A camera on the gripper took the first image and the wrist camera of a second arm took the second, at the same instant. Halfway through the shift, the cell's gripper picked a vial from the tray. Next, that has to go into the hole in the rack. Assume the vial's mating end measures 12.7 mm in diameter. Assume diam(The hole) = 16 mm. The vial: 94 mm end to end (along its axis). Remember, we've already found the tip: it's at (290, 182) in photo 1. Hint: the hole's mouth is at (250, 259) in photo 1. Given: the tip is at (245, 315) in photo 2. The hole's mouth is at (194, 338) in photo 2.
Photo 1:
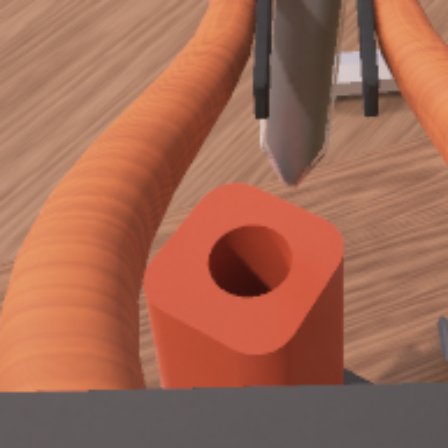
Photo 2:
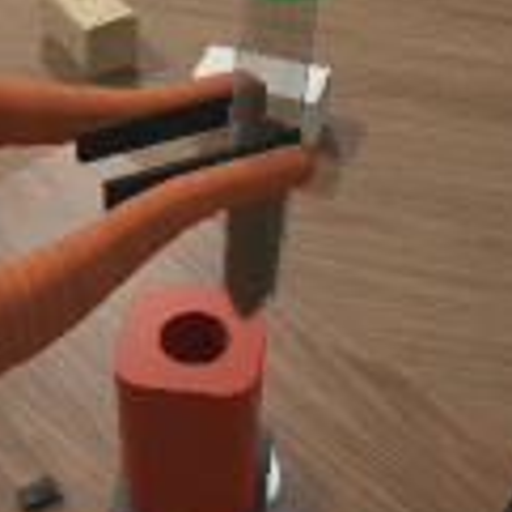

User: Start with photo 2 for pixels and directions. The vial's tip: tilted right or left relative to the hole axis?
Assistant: left

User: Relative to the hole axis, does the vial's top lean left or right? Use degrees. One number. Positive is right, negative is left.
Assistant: 2

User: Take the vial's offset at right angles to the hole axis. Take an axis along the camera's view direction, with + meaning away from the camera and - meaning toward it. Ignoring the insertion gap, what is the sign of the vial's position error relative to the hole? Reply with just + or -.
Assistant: -

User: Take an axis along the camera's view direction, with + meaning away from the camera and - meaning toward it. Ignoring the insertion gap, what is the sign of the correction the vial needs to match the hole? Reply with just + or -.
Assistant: +

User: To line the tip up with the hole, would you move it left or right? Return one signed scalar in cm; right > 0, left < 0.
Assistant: -1.10

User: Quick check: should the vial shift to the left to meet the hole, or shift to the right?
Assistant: It should shift to the left.

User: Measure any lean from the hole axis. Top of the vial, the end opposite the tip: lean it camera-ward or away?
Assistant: Away

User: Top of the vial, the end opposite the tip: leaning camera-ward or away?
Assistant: Camera-ward
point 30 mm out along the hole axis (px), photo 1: (241, 151)
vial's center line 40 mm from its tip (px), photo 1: (306, 22)
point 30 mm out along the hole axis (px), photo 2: (193, 240)
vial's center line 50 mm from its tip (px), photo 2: (263, 145)
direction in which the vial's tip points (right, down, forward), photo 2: [-0.06, 0.75, 0.66]
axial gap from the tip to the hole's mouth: 1.15 cm
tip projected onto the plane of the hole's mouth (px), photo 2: (244, 351)
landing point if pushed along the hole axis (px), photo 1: (292, 221)
